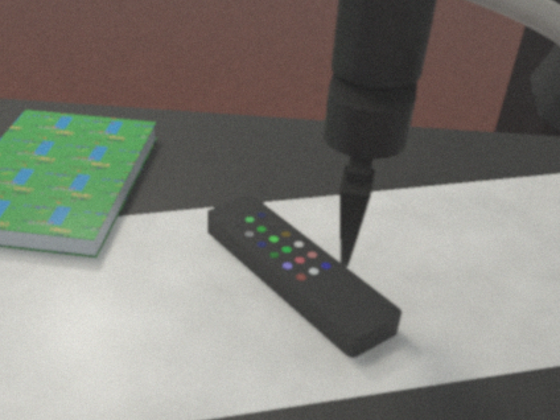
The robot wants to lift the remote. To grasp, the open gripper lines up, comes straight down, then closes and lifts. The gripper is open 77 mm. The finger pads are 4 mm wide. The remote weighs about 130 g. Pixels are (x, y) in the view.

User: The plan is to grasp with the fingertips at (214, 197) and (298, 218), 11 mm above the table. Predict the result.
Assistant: A finger catches its edge, and pushes it aside.
